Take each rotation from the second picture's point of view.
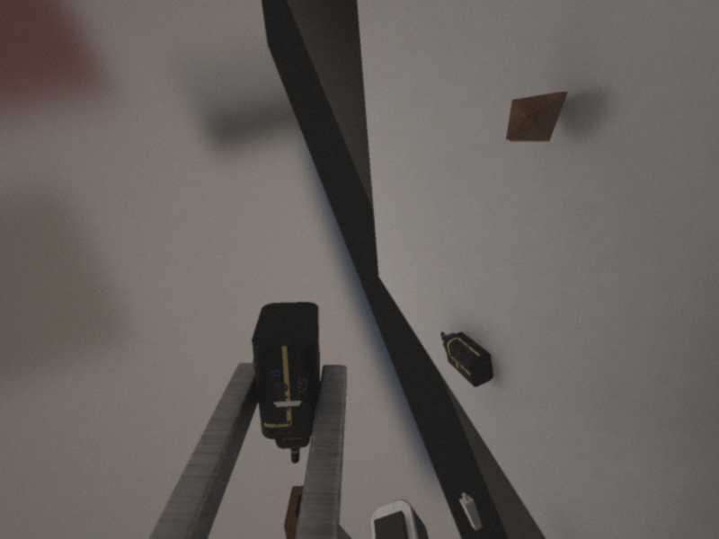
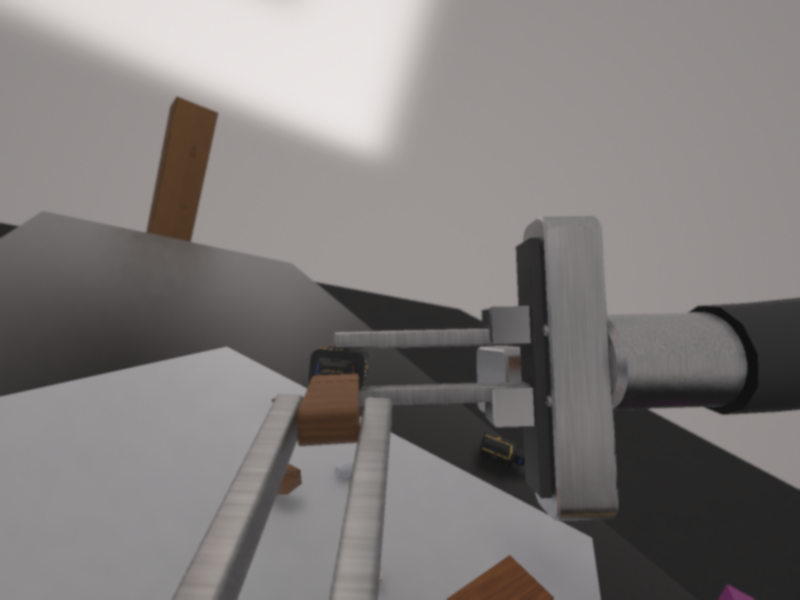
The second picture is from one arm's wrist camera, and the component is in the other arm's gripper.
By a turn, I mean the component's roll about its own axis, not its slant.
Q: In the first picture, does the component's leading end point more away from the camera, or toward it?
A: Away
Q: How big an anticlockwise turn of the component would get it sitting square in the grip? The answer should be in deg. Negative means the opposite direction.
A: 6
